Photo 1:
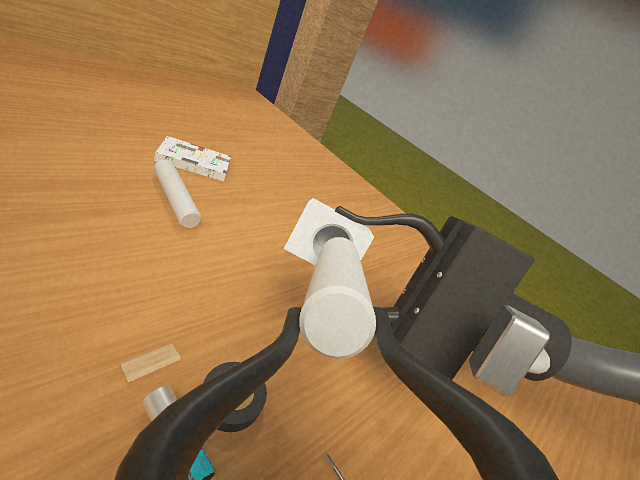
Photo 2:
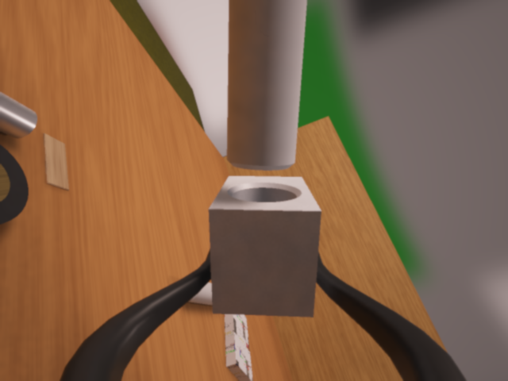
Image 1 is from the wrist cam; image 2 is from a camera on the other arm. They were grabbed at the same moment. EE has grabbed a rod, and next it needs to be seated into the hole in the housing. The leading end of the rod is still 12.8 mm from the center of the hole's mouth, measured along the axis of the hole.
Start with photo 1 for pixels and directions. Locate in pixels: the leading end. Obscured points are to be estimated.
(339, 255)
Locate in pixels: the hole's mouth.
(331, 245)
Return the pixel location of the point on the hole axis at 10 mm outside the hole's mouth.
(331, 248)
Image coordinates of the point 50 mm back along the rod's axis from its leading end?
(338, 273)
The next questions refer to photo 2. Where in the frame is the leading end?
(260, 165)
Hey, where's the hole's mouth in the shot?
(264, 191)
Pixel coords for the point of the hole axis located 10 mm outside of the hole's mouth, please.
(264, 168)
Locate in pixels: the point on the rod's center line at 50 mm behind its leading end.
(266, 26)
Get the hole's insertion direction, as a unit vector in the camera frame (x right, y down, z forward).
[-0.01, 0.96, 0.26]
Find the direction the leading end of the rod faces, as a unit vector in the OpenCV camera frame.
[-0.04, 0.97, 0.25]
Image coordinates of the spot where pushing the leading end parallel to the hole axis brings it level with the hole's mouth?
(260, 195)
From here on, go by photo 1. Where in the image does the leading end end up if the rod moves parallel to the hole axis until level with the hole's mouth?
(339, 251)
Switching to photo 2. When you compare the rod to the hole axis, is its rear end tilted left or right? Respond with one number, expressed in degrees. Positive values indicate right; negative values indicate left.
+2
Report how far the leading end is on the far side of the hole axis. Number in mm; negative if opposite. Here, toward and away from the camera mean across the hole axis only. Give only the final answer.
-7.1
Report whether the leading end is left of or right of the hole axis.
Left
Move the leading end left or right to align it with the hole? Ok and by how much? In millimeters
Right, 1.8 mm
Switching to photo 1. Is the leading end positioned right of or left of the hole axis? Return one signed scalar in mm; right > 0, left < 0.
+5.5
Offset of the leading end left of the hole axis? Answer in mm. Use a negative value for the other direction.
-5.5
